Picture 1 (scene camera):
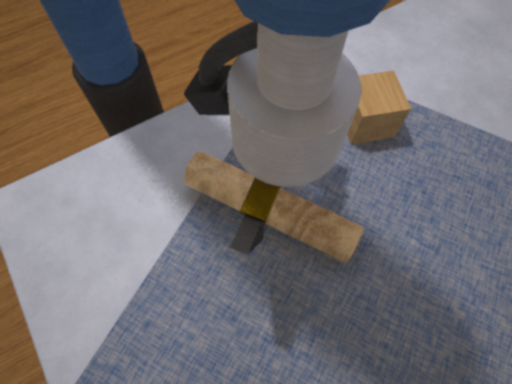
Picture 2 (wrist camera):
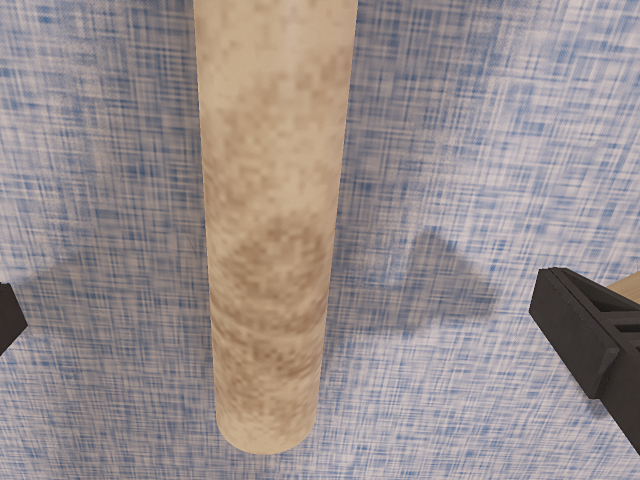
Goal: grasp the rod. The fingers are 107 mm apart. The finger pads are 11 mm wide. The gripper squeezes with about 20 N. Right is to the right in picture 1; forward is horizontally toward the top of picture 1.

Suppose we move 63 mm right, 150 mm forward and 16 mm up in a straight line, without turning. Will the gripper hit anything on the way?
No
